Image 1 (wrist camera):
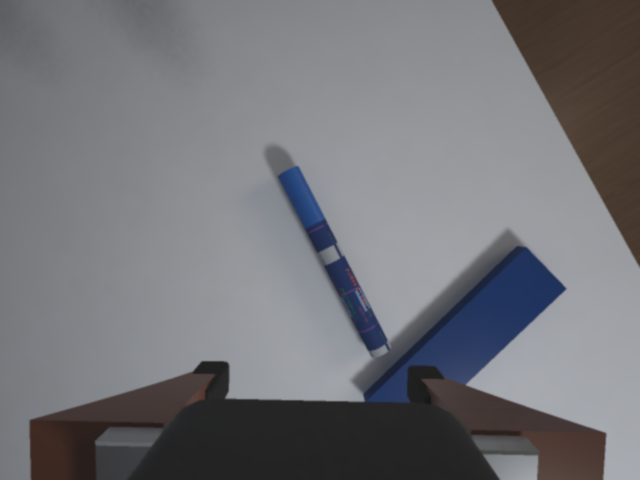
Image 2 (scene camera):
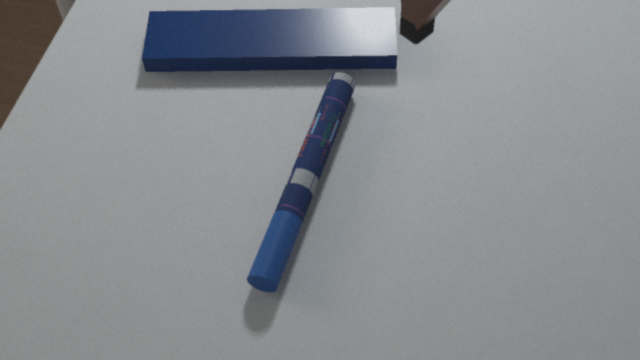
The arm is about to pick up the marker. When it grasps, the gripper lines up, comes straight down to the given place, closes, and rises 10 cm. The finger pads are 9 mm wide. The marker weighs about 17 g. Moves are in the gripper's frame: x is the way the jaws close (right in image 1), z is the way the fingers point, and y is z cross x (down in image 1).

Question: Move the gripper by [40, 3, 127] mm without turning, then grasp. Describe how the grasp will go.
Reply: It's held firmly, and lifts cleanly.

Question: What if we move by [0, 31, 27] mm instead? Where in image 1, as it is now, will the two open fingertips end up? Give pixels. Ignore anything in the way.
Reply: [245, 420] and [389, 424]

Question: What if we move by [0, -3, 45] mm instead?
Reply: [253, 329] and [384, 332]

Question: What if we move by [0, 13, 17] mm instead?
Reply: [240, 390] and [395, 394]
